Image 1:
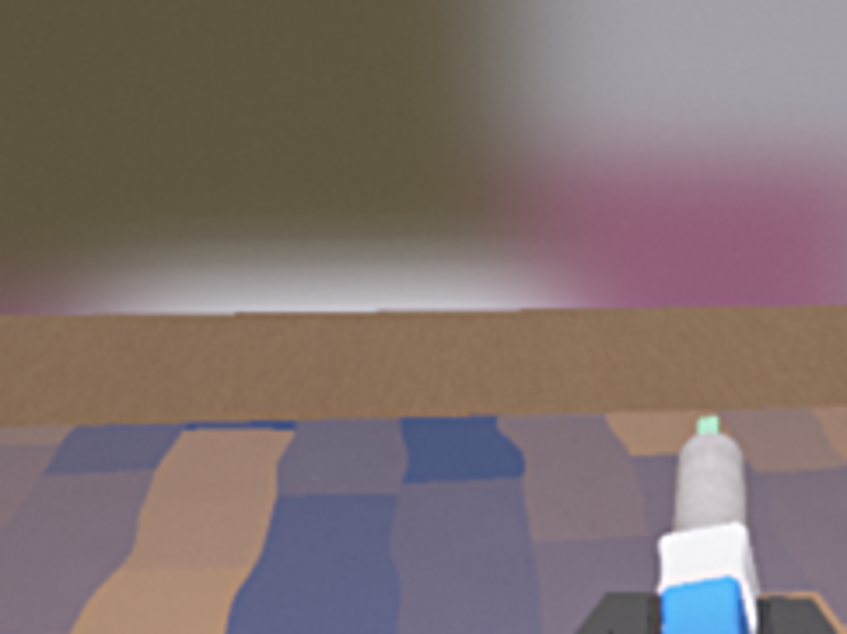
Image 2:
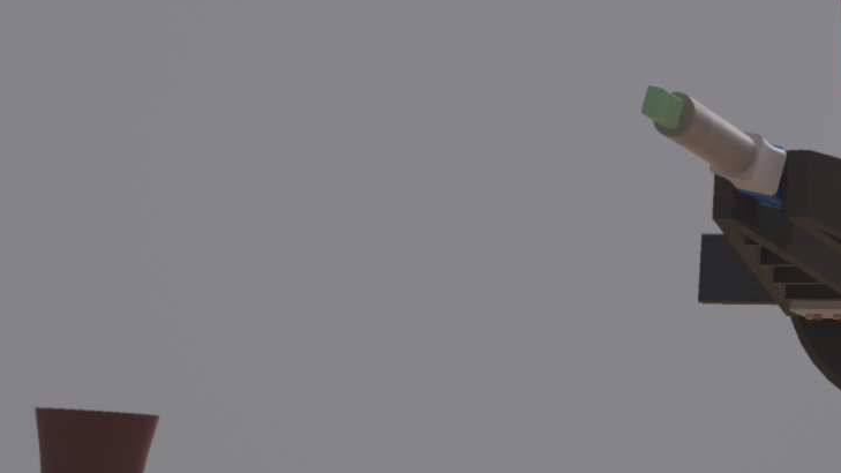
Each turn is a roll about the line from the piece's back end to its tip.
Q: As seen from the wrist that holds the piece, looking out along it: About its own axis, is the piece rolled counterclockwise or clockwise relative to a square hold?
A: Counterclockwise
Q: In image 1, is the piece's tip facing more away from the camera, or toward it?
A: Away
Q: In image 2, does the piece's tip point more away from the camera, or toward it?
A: Toward
